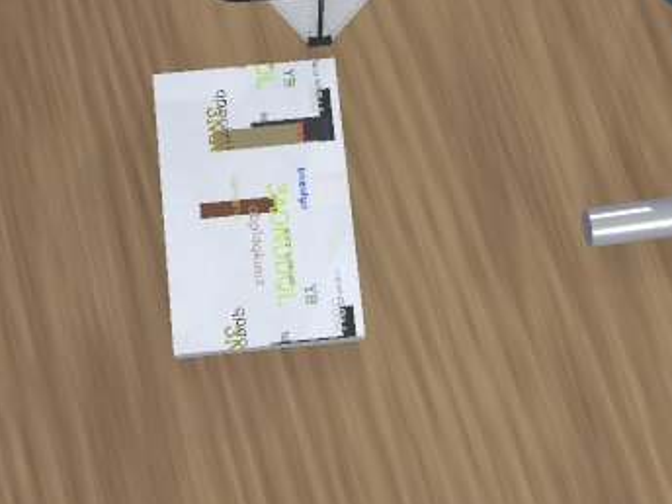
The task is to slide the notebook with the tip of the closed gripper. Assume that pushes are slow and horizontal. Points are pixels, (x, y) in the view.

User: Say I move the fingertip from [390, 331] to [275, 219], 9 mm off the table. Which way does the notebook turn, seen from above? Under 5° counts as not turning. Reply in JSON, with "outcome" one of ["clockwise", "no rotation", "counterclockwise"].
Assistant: {"outcome": "clockwise"}
